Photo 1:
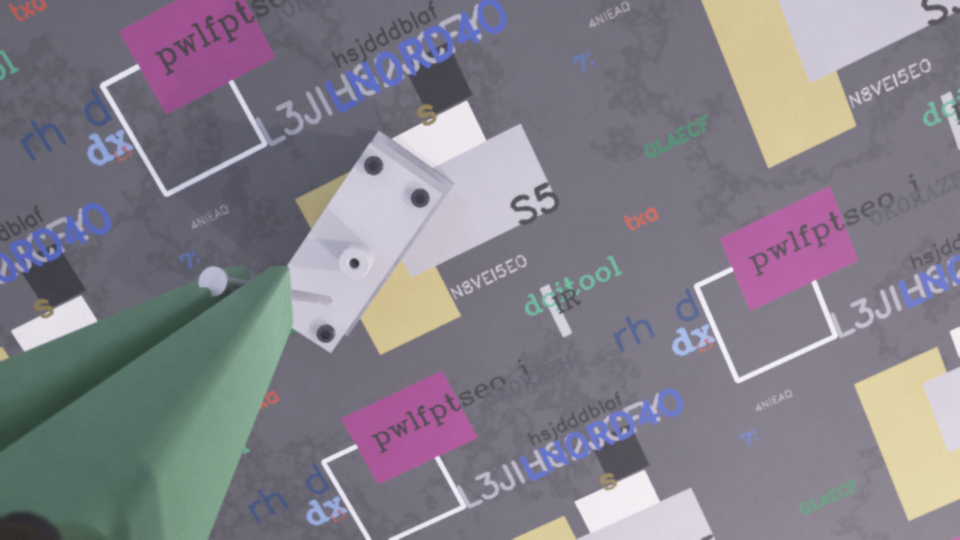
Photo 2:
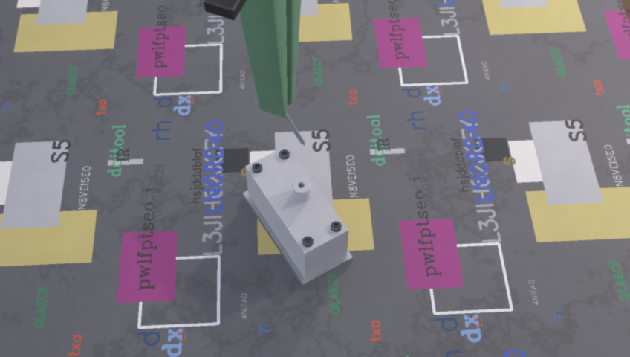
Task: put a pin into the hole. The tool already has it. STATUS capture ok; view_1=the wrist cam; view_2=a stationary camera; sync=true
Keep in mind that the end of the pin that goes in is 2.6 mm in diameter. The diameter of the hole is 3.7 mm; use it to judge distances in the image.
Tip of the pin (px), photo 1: (332, 301)
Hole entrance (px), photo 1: (353, 263)
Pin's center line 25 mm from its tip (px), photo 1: (297, 295)
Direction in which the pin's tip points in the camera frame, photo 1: [0.13, 0.10, 0.99]
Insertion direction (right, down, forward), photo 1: [-0.02, -0.20, 0.98]
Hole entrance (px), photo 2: (301, 185)
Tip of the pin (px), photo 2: (304, 145)
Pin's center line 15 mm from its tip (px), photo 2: (295, 130)
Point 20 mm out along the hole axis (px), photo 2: (300, 166)
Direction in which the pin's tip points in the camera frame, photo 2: [0.33, 0.49, 0.80]
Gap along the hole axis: 41.9 mm
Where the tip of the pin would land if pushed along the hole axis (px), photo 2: (305, 186)
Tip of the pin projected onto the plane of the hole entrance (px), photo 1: (354, 270)
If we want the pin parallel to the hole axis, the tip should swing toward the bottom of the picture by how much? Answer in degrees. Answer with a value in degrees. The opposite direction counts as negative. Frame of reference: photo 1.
-17.5
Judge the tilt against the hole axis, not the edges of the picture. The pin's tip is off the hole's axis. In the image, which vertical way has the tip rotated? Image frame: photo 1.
Down
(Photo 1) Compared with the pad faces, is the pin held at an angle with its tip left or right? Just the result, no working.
Right
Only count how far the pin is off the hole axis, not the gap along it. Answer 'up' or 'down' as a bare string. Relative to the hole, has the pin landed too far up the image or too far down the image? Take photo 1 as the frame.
down
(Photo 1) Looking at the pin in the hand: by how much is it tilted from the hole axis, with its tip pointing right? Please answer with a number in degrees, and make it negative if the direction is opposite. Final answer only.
+8.9
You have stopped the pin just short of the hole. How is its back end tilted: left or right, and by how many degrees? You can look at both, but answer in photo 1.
Left, 8.9°
